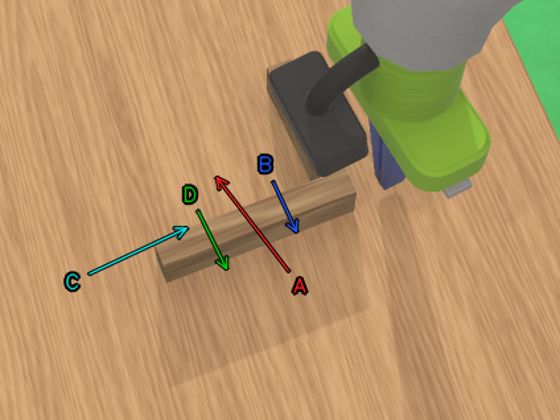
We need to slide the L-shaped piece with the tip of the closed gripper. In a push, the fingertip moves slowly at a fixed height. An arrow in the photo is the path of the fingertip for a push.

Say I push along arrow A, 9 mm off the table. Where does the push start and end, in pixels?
From [288, 270] to [217, 177]

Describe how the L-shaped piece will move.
It slides, and turns clockwise by about 35° (seen from above).
